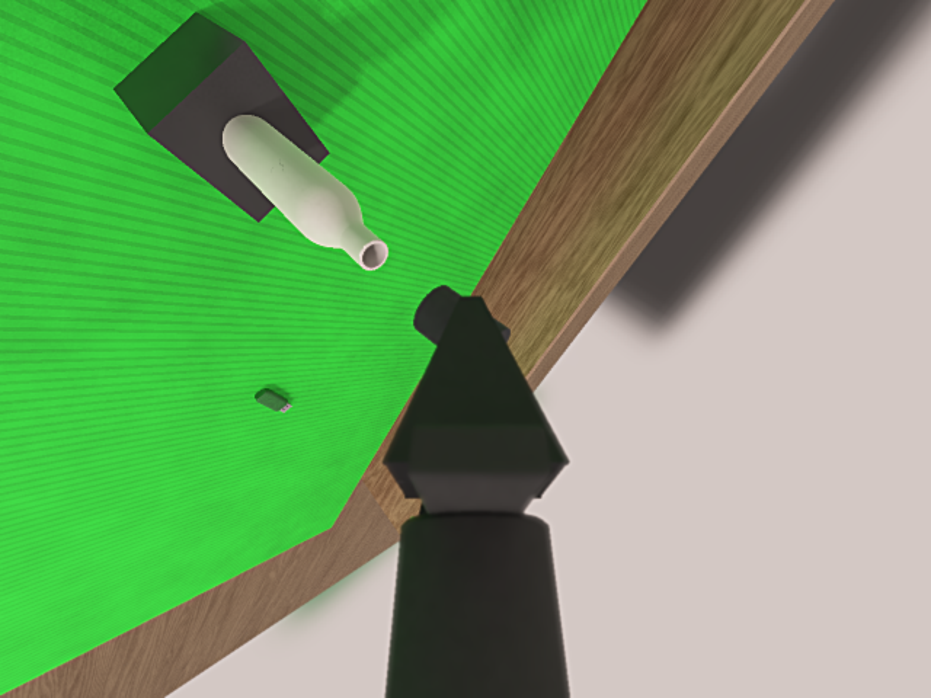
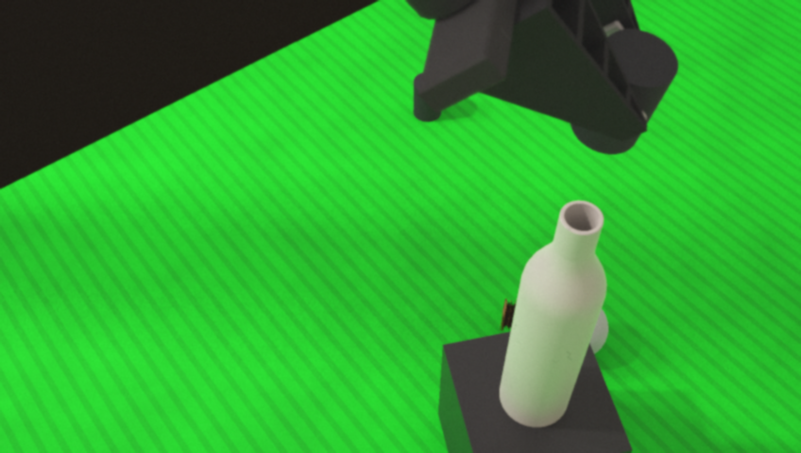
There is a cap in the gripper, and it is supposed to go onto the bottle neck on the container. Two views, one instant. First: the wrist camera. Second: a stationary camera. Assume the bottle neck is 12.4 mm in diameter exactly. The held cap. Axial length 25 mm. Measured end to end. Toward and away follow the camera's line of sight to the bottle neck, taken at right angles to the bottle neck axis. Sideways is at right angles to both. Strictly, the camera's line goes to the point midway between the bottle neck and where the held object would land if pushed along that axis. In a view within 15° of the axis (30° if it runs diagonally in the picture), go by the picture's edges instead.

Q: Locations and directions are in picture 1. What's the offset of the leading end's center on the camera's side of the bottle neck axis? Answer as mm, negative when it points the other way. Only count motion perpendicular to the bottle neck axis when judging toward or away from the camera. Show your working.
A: Picture 1: leading end at (432, 308), bottle neck at (374, 256)
Picture 2: leading end at (603, 127), bottle neck at (581, 217)
Let g be the gap along the axis, d the offset away from picture 1's camera, and s the offset downward in picture 1
s ≈ -0.1 mm
In picture 1 it looks 23.8 mm out along the axis: 0.69 g + 0.72 d = 23.8
In picture 2 it looks 23.2 mm out along the axis: 0.63 g - 0.63 d - 0.45 s = 23.2
Solving: g = 35.6 mm, d = -1.1 mm
Answer: 1.1
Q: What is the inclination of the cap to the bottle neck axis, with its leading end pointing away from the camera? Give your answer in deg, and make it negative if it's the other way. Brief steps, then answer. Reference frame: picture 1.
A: If it were straight, the cap would be seen about 56° from end-on
It's seen about 63° from end-on
Its tail end leans 63 - 56 = 7° away from the camera, so its leading end points toward the camera
Answer: -7
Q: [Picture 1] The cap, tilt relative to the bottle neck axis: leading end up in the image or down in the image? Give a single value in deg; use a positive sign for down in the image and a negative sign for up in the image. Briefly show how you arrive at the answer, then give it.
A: Leading end at (432, 308)
10 mm back along its center line: (455, 325)
If it were straight, that would be at (451, 326)
The difference has a component of 3.0 px up in the image
At about 3.17 px/mm, that's 3.0 / 3.17 = 0.9 mm
Its tail end leans asin(0.9 / 10) = 5° that way, so its leading end points down in the image
Answer: 5
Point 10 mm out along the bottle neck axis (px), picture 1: (389, 269)
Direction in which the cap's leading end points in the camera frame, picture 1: [-0.76, -0.57, 0.31]
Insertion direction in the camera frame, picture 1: [-0.66, -0.62, 0.43]
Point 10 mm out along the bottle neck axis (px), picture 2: (587, 194)
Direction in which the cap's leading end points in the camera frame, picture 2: [-0.12, 0.52, 0.84]
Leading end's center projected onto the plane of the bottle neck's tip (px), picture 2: (580, 213)
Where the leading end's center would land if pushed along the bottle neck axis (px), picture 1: (372, 254)
